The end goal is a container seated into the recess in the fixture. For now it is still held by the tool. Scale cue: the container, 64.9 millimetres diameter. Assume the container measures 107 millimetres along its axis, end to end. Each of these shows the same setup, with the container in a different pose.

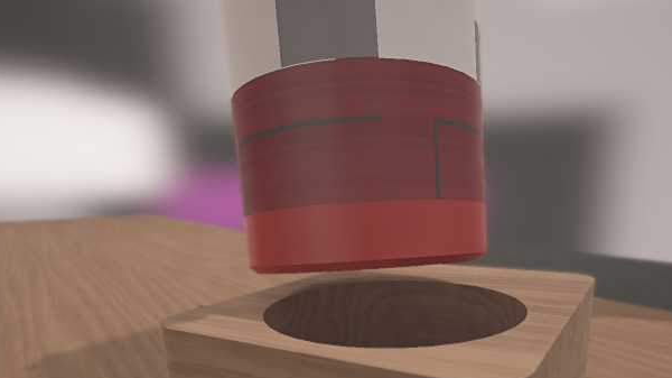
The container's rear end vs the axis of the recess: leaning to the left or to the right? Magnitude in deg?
left, 2.3°

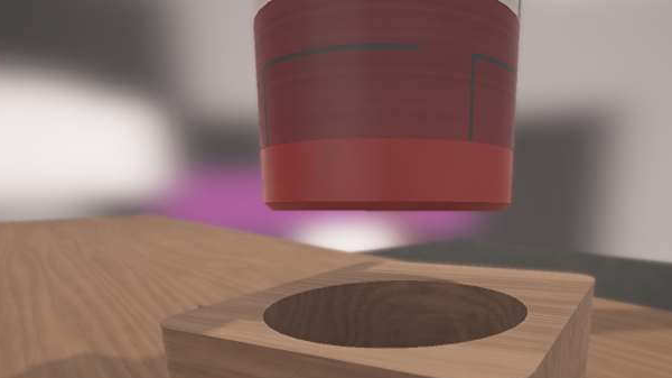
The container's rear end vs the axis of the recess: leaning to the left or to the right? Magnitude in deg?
right, 1.1°

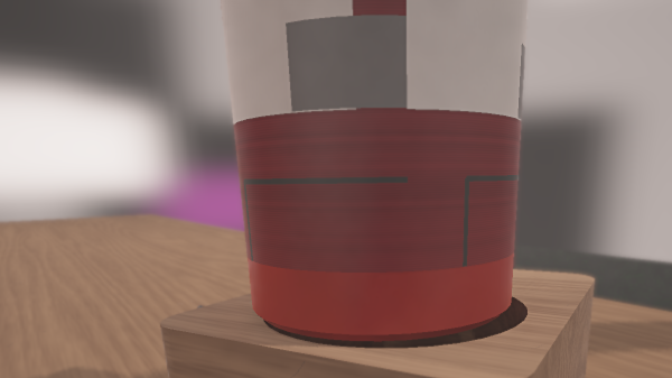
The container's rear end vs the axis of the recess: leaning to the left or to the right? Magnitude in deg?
right, 0.2°

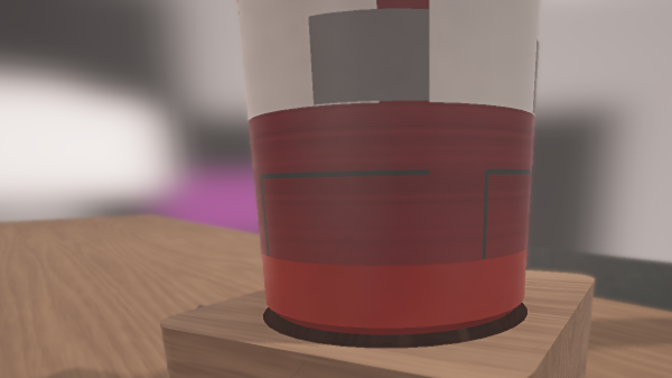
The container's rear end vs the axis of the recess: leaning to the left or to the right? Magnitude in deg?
0.0°
